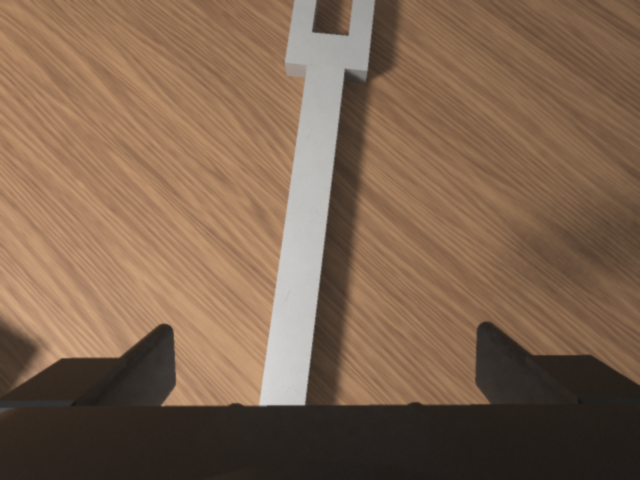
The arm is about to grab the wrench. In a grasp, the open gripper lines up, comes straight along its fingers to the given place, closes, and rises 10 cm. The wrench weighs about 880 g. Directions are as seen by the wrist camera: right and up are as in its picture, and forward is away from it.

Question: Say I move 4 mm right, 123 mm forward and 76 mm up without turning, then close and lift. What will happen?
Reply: It's held firmly, and lifts cleanly.

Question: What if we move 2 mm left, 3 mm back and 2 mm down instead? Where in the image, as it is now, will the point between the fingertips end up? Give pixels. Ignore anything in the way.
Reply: (317, 364)

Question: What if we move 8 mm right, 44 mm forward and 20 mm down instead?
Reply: (342, 375)
